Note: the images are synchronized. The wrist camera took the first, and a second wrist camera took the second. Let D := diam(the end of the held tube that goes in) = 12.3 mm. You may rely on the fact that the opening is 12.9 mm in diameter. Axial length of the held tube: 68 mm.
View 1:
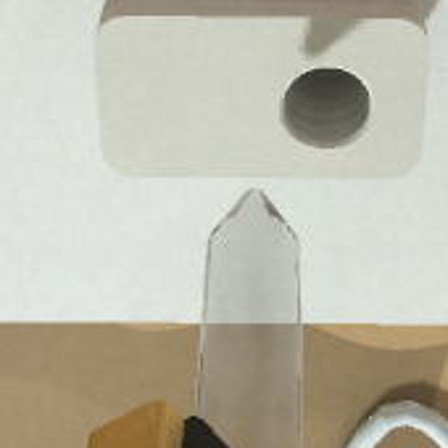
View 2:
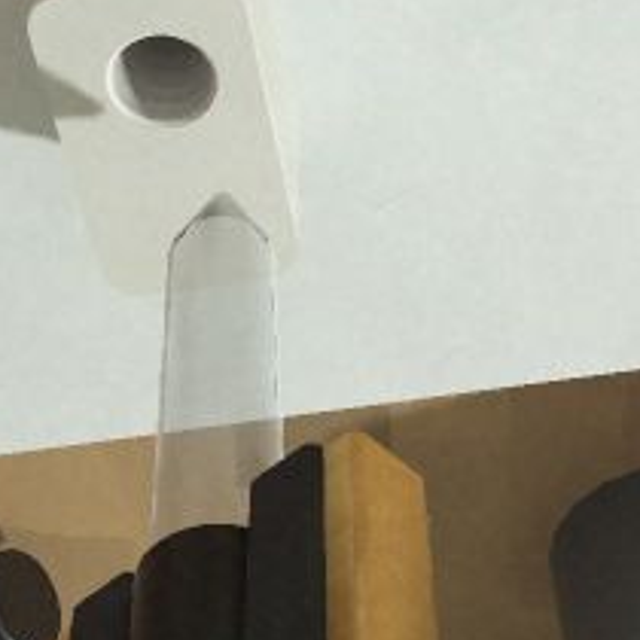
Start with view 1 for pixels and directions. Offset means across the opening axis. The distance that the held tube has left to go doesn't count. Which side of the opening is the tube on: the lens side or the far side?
the far side

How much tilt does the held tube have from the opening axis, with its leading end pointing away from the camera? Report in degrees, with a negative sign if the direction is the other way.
-2

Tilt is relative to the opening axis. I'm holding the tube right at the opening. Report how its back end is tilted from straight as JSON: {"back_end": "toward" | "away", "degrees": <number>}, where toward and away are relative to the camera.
{"back_end": "away", "degrees": 2}

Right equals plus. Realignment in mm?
10 mm

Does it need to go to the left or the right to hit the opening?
right

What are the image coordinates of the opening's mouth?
(327, 107)

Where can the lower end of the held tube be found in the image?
(254, 196)

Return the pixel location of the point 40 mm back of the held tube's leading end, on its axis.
(248, 421)

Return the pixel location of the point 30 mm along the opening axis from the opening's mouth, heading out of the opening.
(333, 235)

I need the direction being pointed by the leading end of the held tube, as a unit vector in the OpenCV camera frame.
[-0.01, -0.50, 0.86]

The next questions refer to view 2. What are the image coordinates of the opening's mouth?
(161, 81)

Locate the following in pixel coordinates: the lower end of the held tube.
(222, 202)

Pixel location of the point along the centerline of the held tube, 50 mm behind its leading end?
(218, 526)

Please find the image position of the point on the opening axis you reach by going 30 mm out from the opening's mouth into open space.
(138, 229)

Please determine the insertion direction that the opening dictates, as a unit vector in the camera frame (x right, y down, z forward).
[-0.01, -0.47, 0.88]

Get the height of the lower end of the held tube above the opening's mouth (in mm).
13 mm

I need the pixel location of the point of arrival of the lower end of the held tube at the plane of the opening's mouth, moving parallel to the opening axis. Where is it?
(227, 140)

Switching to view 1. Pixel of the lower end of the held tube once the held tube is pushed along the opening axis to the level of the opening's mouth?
(256, 143)
